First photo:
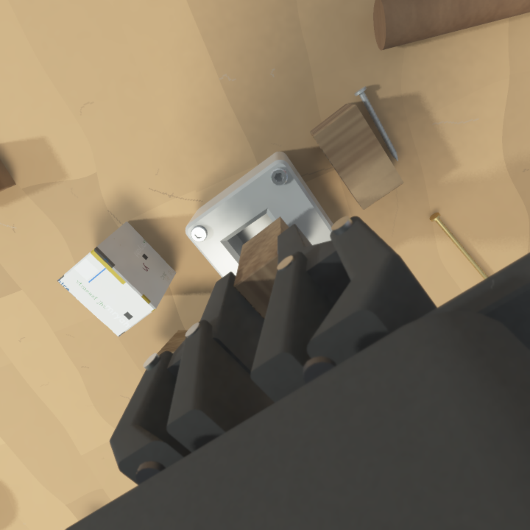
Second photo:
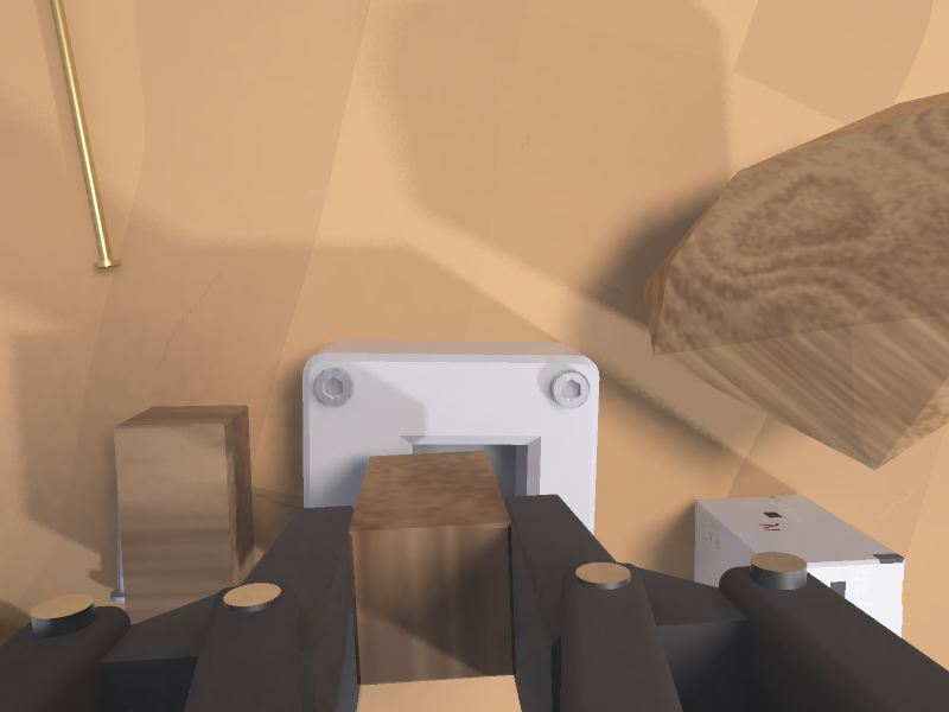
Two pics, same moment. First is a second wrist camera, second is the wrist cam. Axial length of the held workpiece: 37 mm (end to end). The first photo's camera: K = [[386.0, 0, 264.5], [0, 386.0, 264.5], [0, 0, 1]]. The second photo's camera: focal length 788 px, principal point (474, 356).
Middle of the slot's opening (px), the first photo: (260, 247)
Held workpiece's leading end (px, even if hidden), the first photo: (276, 248)
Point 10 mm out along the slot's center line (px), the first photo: (259, 257)
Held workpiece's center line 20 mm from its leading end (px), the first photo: (276, 269)
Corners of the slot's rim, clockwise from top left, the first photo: (226, 242), (266, 214), (294, 253), (255, 278)
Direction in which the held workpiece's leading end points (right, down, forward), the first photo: [0.03, -0.40, 0.92]
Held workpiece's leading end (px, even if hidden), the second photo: (431, 509)
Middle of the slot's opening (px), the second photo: (469, 504)
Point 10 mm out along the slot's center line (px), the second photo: (472, 523)
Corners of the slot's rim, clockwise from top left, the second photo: (410, 447), (529, 447), (526, 561), (409, 562)
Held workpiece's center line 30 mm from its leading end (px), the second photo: (433, 583)
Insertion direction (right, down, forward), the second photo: [-0.06, -0.12, 0.99]
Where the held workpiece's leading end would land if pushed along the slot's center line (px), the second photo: (430, 496)
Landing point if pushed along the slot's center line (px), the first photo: (276, 242)
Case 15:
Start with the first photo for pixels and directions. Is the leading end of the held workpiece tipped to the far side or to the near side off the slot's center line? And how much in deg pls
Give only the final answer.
0°
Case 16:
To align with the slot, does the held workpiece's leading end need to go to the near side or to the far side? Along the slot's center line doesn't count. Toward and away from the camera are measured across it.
Far side
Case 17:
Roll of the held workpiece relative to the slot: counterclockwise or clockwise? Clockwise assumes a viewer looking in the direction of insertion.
Counterclockwise
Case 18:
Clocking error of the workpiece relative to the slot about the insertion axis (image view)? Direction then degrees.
CCW 3 deg
